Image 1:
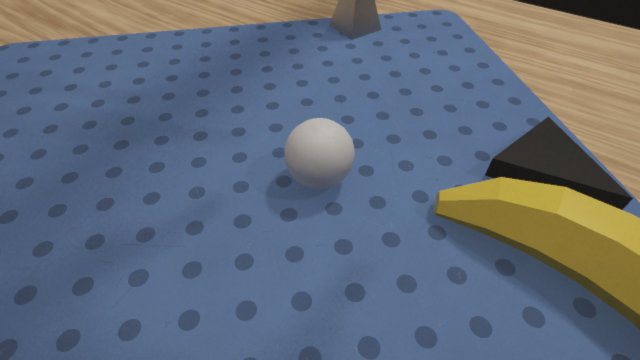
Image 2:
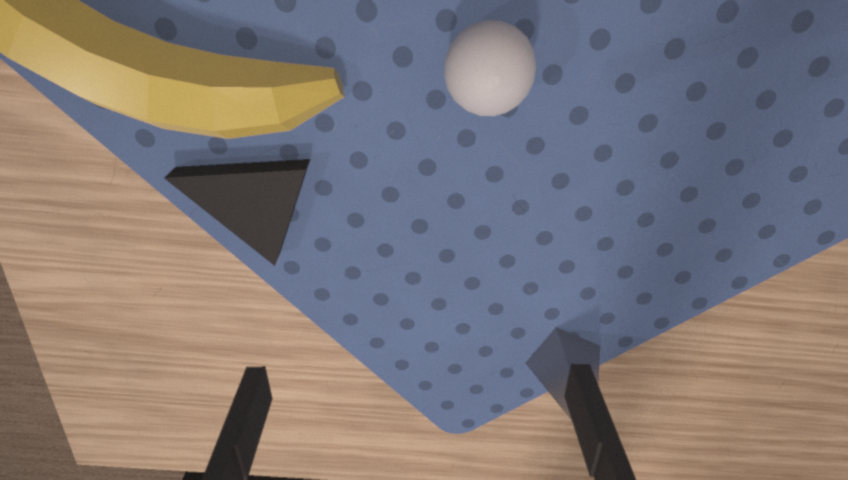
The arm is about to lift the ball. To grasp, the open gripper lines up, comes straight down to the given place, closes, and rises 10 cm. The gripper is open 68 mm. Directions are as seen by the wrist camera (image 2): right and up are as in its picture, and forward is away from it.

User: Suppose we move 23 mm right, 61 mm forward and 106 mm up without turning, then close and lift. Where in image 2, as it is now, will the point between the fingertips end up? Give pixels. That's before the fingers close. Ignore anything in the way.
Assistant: [487, 28]

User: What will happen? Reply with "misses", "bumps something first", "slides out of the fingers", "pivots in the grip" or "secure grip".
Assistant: slides out of the fingers

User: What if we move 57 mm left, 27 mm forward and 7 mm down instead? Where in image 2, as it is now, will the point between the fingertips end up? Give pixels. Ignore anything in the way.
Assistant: [215, 380]

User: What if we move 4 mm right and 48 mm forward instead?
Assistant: [433, 339]
